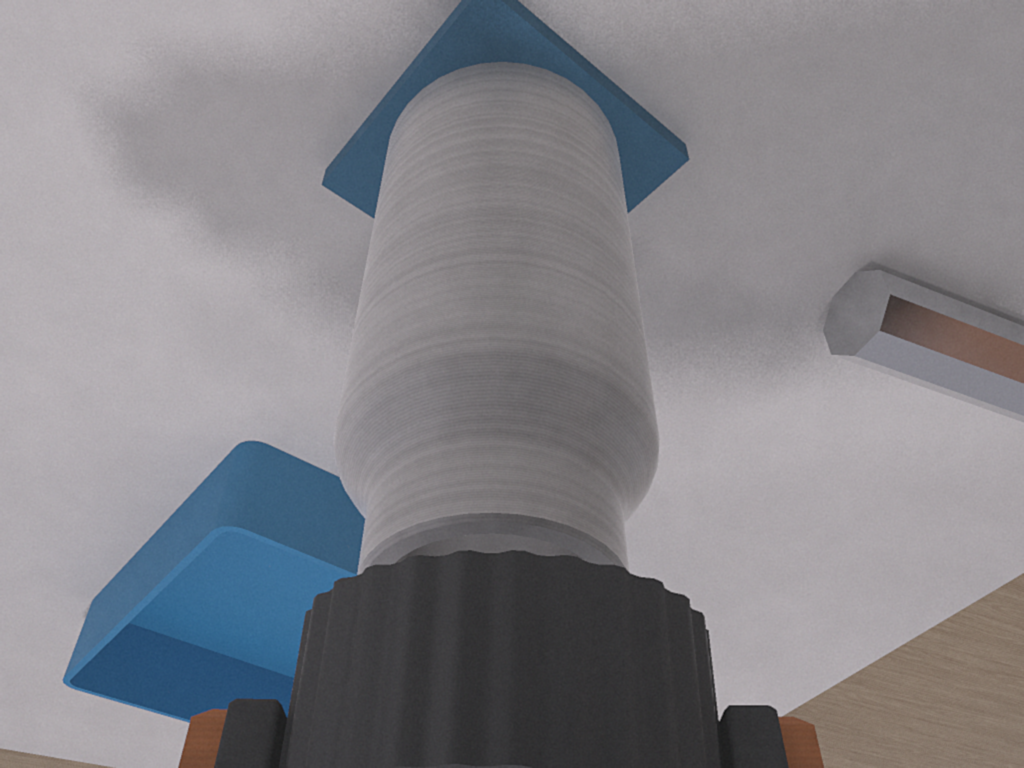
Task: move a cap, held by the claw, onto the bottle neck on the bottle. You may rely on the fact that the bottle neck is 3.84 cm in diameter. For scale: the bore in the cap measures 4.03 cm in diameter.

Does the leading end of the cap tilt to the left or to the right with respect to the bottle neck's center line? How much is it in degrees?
1 degree right

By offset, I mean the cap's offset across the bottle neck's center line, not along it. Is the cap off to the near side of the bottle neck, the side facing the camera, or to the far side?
near

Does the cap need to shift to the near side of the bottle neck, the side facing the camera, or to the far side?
far

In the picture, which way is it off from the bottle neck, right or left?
right

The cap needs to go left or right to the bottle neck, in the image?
Left

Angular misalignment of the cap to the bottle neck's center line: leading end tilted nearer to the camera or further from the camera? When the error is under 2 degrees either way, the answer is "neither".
Nearer

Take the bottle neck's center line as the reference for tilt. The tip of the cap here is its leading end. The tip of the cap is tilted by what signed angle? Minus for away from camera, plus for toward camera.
+7°

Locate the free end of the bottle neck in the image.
[493, 597]

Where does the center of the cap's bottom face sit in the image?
[505, 639]

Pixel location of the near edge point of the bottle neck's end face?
[494, 521]

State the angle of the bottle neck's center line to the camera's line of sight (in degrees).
60

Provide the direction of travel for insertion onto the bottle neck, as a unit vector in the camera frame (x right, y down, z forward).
[0.01, -0.72, 0.69]

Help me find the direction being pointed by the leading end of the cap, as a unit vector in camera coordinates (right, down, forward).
[0.03, -0.80, 0.60]

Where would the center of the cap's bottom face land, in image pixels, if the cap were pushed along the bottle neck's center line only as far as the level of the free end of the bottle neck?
[507, 515]

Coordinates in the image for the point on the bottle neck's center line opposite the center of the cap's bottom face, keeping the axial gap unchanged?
[490, 715]
